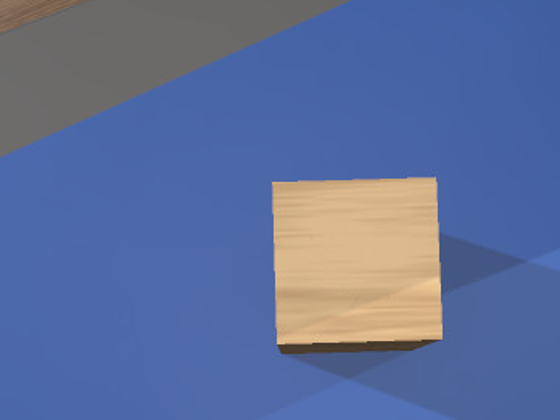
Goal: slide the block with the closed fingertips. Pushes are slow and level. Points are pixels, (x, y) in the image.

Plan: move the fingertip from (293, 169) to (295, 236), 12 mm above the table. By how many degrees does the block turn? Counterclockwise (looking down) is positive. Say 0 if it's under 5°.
23
